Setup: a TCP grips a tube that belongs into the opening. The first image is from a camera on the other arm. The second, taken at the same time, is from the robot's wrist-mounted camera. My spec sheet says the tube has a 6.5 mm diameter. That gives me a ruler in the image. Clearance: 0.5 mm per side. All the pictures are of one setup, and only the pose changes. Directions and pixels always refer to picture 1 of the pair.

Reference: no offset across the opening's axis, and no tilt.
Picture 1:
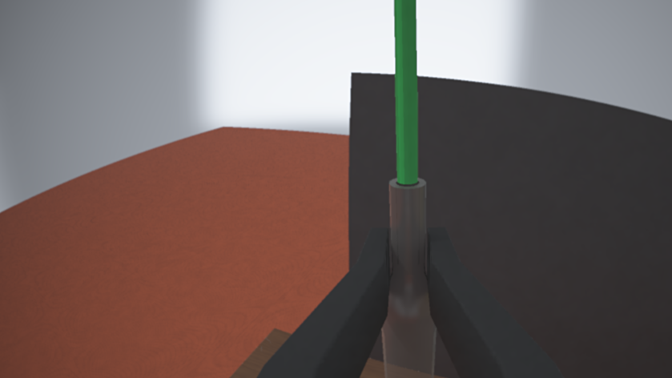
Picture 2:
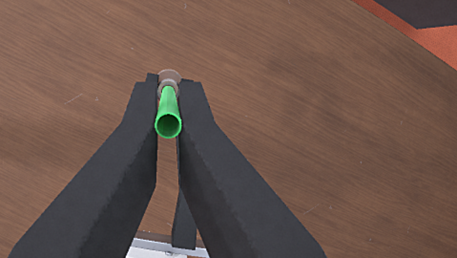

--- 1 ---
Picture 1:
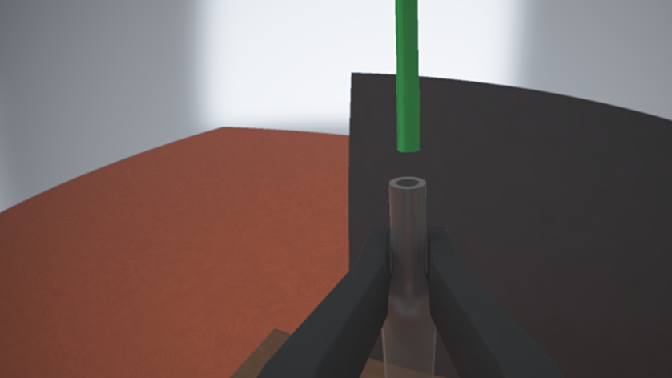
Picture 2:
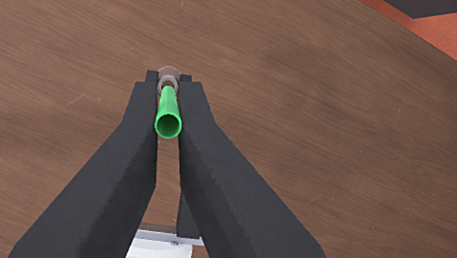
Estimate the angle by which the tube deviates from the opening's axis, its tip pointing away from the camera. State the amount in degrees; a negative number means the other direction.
0

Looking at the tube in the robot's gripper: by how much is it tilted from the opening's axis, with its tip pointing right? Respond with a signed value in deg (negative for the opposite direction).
0

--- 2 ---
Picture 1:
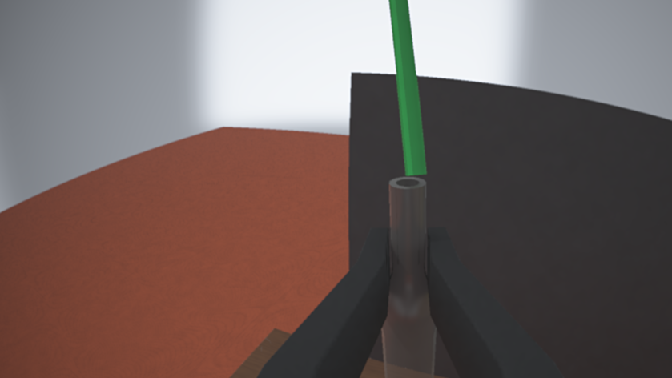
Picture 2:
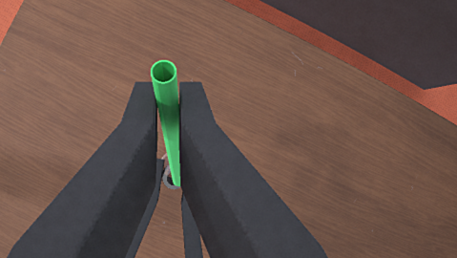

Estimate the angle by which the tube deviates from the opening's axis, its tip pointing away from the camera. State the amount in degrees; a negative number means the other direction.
-18

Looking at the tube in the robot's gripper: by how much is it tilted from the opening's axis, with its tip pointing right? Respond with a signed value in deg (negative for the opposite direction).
5

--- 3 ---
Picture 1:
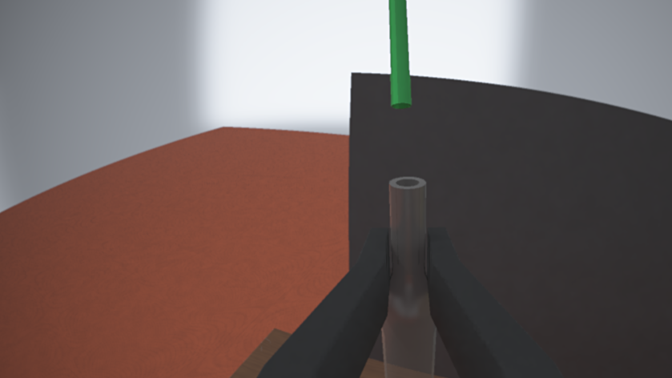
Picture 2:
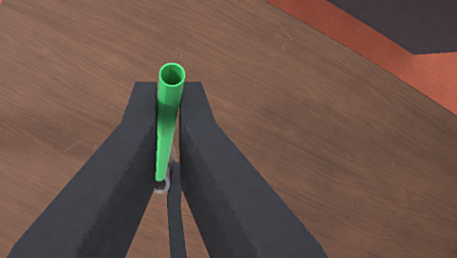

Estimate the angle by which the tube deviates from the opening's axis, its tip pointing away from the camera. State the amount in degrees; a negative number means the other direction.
-24

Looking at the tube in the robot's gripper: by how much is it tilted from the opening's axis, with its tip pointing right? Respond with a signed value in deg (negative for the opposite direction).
1

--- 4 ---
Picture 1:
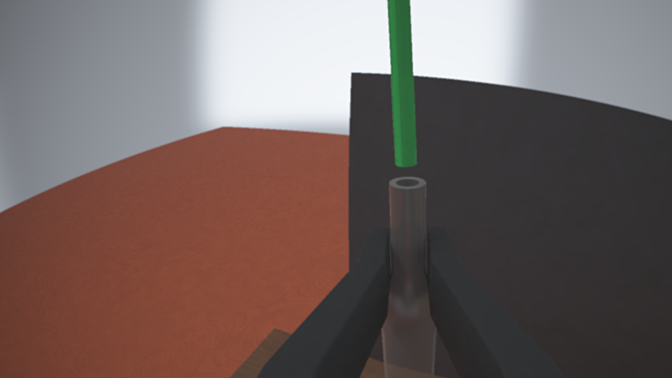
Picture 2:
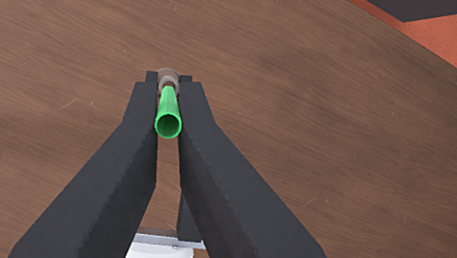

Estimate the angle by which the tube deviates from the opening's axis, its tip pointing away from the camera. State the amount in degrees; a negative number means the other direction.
1

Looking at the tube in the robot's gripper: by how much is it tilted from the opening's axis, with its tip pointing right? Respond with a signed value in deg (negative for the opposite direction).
2
